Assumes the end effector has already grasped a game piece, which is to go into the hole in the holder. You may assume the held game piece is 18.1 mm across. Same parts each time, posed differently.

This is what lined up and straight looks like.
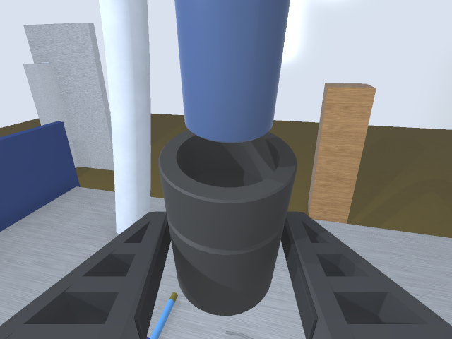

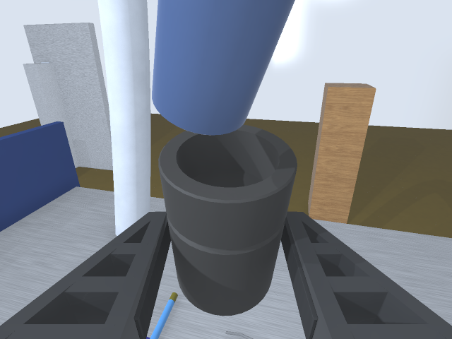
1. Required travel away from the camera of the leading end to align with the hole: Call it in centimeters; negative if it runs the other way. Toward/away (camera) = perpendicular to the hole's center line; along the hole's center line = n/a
0.2
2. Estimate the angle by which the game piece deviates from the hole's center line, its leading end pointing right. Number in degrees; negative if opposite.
-14
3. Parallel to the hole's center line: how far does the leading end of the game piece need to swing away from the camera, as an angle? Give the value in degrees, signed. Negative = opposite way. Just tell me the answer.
-12
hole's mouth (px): (227,153)
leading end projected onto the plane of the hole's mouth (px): (203,159)

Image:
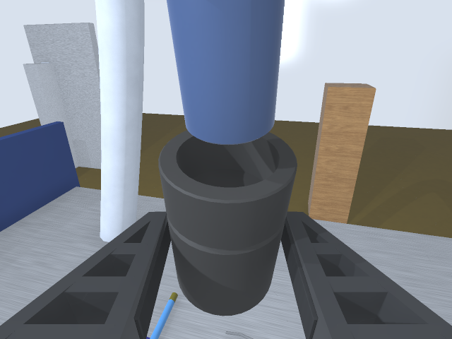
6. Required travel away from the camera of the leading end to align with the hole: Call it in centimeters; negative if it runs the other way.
0.0
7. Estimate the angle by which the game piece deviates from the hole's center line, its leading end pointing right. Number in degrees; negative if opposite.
3
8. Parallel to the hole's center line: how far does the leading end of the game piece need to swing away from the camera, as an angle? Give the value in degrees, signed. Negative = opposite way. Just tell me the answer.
-2
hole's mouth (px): (227,153)
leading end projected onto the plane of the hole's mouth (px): (228,154)

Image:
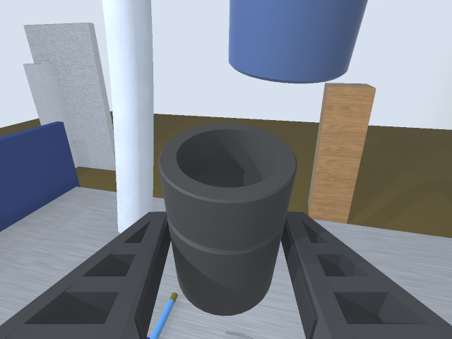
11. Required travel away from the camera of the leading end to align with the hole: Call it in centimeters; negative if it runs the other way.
0.6
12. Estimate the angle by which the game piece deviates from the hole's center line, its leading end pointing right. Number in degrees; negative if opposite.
0
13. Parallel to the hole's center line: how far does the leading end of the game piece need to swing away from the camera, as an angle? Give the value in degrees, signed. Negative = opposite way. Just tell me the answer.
0
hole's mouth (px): (227,153)
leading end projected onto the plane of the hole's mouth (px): (269,172)

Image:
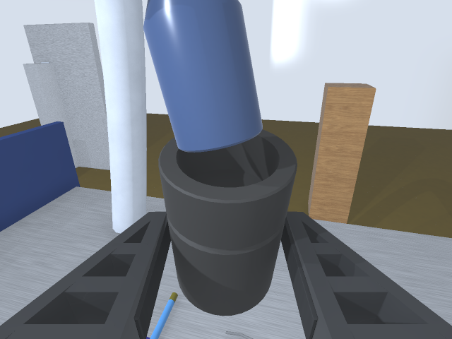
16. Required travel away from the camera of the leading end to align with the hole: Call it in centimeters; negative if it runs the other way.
0.1
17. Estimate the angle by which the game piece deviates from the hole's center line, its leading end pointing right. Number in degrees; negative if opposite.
14
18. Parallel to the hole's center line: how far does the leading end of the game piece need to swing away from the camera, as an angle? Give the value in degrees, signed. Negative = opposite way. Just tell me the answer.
17
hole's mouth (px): (227,153)
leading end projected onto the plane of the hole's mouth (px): (220,157)

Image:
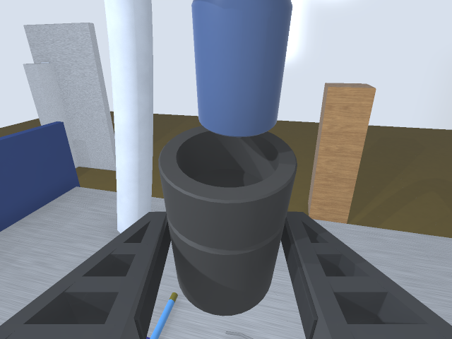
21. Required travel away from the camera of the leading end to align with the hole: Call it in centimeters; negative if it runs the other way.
-0.7
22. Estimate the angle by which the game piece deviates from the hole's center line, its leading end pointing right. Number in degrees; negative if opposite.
1
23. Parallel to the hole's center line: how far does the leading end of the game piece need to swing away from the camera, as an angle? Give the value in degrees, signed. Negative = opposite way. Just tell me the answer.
0
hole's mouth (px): (227,153)
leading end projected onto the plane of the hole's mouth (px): (236,139)

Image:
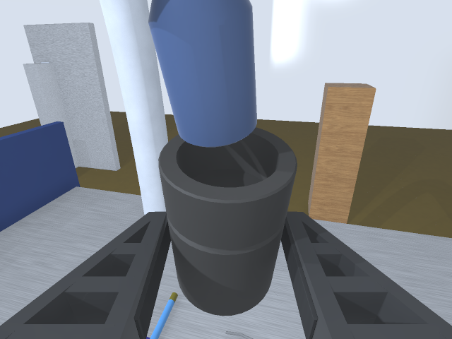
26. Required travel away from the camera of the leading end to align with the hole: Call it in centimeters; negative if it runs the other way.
-0.5
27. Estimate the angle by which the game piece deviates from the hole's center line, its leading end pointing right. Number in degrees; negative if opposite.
8
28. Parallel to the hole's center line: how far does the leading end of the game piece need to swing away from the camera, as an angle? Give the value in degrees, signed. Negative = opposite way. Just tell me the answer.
-4
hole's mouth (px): (227,153)
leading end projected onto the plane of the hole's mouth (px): (217,143)

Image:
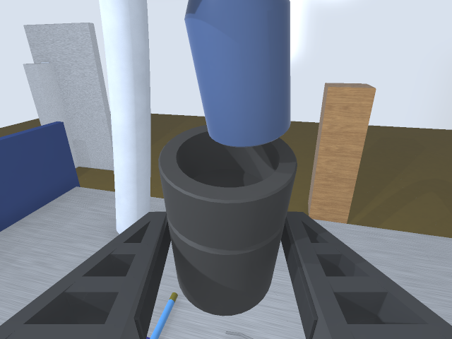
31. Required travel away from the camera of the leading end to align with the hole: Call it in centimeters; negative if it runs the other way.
-0.3
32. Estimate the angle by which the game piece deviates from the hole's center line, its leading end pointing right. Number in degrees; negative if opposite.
10
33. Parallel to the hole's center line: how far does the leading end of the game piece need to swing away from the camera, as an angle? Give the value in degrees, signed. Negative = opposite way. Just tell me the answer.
0
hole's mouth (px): (227,153)
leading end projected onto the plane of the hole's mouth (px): (247,147)
